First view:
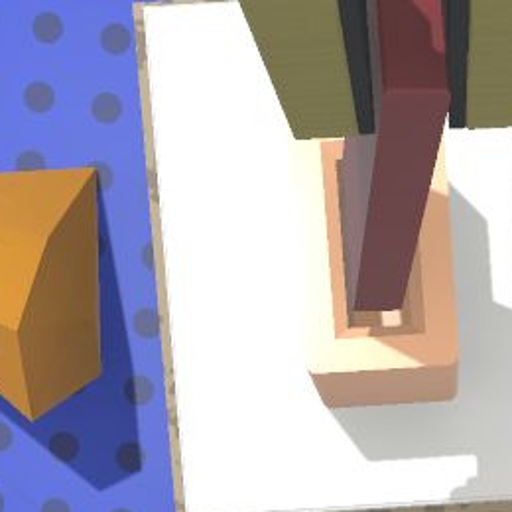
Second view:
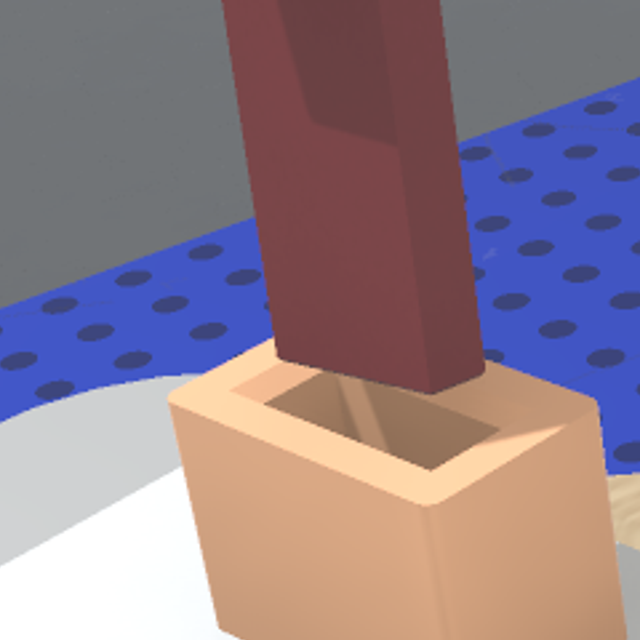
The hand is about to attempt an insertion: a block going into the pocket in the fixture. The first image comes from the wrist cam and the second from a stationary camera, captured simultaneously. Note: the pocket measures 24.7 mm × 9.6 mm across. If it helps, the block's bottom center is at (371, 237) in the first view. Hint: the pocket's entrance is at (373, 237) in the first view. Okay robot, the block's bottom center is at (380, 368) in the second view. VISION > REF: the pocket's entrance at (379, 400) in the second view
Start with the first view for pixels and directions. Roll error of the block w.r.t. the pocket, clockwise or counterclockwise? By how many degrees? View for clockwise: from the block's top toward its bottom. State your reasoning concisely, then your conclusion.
Across its bottom, its midline runs from (350, 237) to (392, 237)
Matched to the pocket, that would run from (350, 237) to (392, 237)
So it's rolled about 0°
Final answer: 0°
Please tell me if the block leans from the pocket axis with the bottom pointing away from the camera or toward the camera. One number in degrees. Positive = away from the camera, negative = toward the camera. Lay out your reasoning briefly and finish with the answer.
Bottom at (371, 237)
50 mm back along its center line: (403, 29)
If it were straight, that would be at (345, 83)
The difference has a component of 48.1 px away from the camera
At about 9.7 px/mm, that's 48.1 / 9.7 = 5.0 mm
Its top leans asin(5.0 / 50) = 6° that way, so its bottom points toward the camera
Final answer: -6
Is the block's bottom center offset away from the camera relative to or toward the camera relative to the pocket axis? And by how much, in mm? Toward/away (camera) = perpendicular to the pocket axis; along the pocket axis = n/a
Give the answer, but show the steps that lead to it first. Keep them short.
The first view: bottom at (371, 237), pocket at (373, 237)
The second view: bottom at (380, 368), pocket at (379, 400)
Let g be the gap along the axis, d the offset away from the first view's camera, and s the offset to the right in the first view
s ≈ -0.2 mm
In the first view it looks 0.1 mm out along the axis: 0.31 g + 0.95 d = 0.1
In the second view it looks 2.9 mm out along the axis: 0.89 g + 0.34 d + 0.32 s = 2.9
Solving: g = 3.8 mm, d = -1.1 mm
Final answer: 1.1 mm toward
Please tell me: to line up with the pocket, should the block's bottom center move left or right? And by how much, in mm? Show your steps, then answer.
Bottom at (371, 237), pocket at (373, 237)
Gap along the axis ≈ 3.8 mm
Pushed straight in, it lands at (373, 245)
Its miss has a component of 1.4 px left
Scale that way ≈ 6.76 px/mm
Offset = 1.4 / 6.76 = 0.2 mm
Final answer: 0.2 mm right
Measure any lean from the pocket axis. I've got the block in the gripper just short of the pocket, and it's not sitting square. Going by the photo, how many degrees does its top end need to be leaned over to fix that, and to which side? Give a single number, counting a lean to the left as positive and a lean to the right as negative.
8°
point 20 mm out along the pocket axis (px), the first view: (364, 188)
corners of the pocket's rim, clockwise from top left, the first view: (334, 154), (399, 150), (411, 320), (347, 325)
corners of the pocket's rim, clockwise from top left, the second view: (257, 387), (329, 347), (504, 413), (431, 456)
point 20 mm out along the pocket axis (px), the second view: (345, 209)
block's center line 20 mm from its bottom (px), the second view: (351, 162)
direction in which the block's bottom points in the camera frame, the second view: [0.08, 0.91, 0.40]
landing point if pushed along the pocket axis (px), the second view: (386, 403)
